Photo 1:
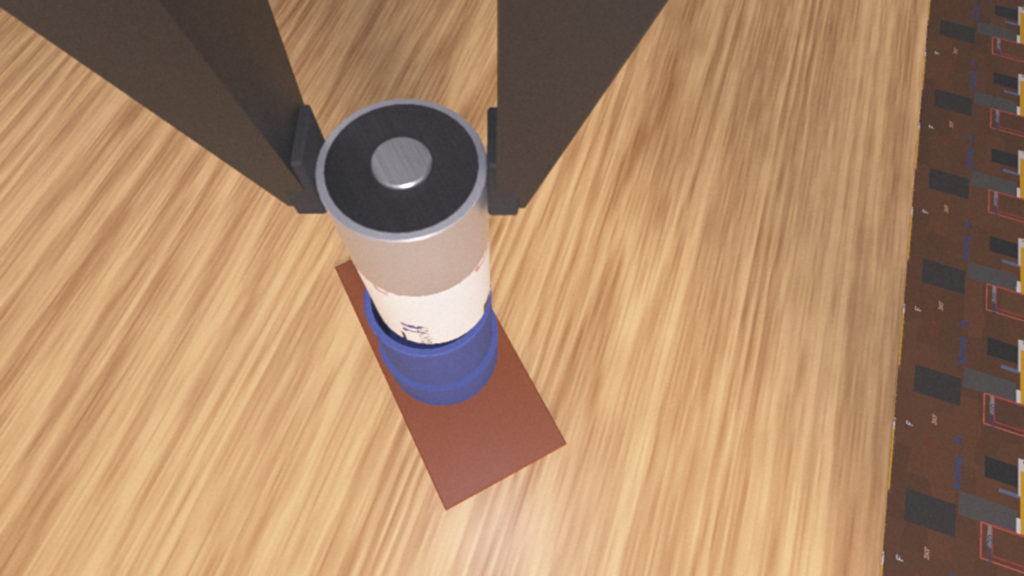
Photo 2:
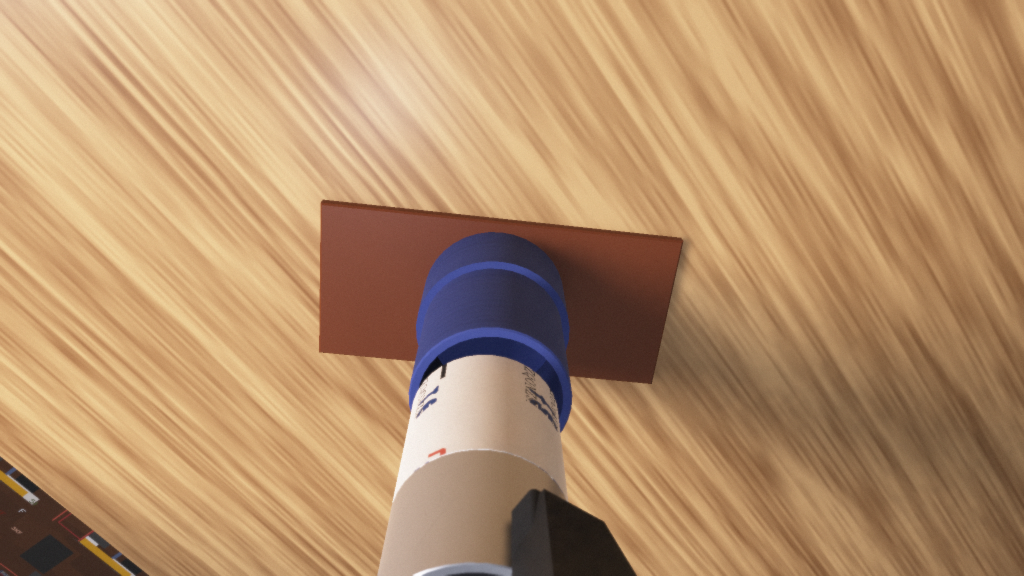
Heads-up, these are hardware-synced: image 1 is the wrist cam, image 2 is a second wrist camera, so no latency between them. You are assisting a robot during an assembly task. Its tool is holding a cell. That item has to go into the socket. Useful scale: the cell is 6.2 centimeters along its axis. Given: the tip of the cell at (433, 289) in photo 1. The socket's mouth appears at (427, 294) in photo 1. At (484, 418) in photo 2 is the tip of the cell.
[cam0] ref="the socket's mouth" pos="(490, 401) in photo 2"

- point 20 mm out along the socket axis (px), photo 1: (419, 265)
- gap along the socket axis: 4.5 mm

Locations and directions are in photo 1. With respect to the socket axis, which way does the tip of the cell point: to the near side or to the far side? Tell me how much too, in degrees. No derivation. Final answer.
0 degrees
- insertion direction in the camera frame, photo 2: [-0.01, -0.41, 0.91]
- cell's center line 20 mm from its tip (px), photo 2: (482, 474)
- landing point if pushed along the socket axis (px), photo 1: (434, 295)
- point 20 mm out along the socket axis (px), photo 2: (488, 454)

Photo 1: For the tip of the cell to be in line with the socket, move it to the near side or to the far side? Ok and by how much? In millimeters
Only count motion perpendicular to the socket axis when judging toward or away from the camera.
0.6 mm to the far side

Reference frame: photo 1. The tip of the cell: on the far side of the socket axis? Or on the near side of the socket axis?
near side
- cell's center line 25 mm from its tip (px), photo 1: (423, 249)

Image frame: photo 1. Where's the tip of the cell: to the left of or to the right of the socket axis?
right
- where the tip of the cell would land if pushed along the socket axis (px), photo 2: (485, 407)
